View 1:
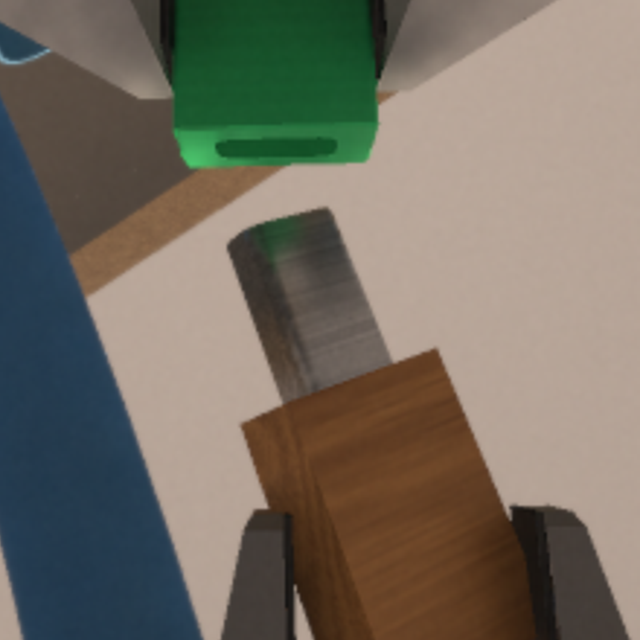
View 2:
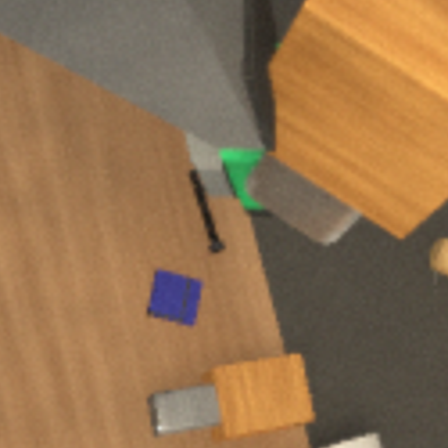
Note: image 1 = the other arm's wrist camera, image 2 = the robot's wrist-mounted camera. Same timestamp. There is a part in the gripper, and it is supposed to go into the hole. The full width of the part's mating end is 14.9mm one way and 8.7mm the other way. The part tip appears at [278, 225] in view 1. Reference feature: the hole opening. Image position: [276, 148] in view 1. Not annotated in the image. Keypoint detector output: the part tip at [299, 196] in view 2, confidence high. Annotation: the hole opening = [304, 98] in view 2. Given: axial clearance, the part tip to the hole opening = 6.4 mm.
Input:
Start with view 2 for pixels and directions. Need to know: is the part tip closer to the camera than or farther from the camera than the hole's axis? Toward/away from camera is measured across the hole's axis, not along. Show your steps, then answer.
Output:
View 2: tip at [299, 196], hole at [304, 98]
View 1: tip at [278, 225], hole at [276, 148]
Let g be the gap along the axis, d the offset away from view 2's camera, and s the offset to the right in view 2
s ≈ -3.9 mm
In view 2 it looks -12.8 mm out along the axis: 0.39 g + 0.92 d + 0.02 s = -12.8
In view 1 it looks 10.6 mm out along the axis: 0.97 g - 0.25 d - 0.06 s = 10.6
Solving: g = 6.4 mm, d = -16.6 mm
Answer: Closer
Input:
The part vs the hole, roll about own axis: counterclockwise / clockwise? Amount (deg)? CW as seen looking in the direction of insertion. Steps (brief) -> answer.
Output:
Across its tip, its midline runs from [255, 168] to [342, 224]
Matched to the hole, that would run from [248, 192] to [348, 199]
So it's rolled about 30° clockwise
Answer: Clockwise, 30°
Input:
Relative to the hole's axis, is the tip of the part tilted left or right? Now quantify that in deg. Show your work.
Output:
Tip at [299, 196]
50 mm back along its center line: [418, 48]
If it were straight, that would be at [256, 42]
The difference has a component of 156.4 px right
At about 9.79 px/mm, that's 156.4 / 9.79 = 16.0 mm
Its rear end leans asin(16.0 / 50) = 19° that way, so its tip points left
Answer: Left, 19°
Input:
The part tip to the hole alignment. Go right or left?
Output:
Right
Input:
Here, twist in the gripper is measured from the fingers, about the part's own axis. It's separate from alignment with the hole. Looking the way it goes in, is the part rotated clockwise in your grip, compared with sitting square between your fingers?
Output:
Yes
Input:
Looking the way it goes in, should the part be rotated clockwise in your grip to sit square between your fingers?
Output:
No
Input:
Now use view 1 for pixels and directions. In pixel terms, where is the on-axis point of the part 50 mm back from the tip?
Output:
[426, 613]
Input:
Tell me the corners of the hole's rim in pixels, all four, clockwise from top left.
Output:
[213, 140], [338, 136], [335, 155], [218, 158]
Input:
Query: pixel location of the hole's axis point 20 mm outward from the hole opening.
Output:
[281, 312]
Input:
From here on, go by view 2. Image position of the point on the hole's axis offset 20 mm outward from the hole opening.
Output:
[291, 41]
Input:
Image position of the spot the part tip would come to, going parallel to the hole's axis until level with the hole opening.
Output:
[303, 210]
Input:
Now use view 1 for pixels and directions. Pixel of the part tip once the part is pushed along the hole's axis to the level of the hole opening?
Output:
[276, 179]
